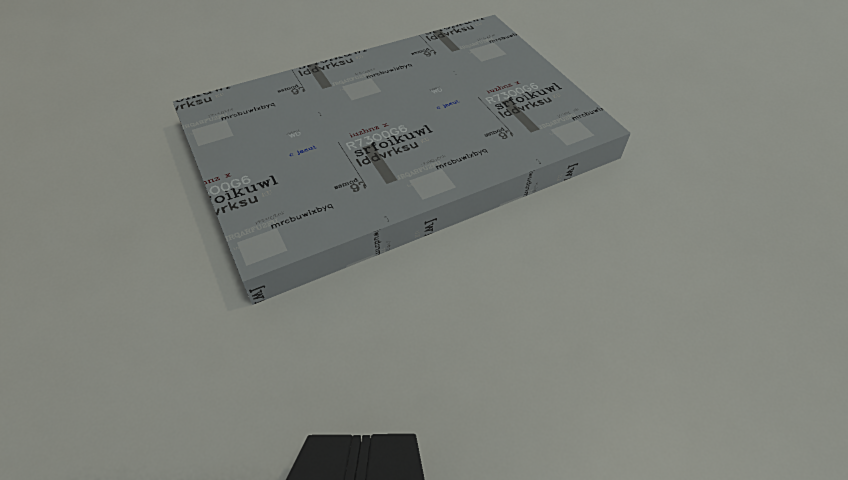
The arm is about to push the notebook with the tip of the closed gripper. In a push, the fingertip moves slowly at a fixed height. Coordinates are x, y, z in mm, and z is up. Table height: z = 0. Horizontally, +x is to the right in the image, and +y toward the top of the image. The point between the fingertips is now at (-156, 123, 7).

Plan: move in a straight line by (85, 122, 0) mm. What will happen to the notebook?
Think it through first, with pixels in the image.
The push goes from (362, 466) to (629, 107).
In the image, it goes mostly up.
The center of mass is at (398, 130).
The push's line passes right of the center of mass.
Pushing up, right of the center of mass, turns it counterclockwise.
Answer: It slides, and turns counterclockwise by about 15° (seen from above).

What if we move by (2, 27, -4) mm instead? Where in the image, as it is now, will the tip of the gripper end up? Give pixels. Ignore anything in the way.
(381, 357)

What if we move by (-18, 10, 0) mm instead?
(282, 419)

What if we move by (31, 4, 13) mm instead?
(517, 424)

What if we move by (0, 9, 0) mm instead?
(365, 424)

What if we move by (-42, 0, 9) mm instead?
(145, 451)

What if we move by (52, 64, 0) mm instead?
(561, 232)
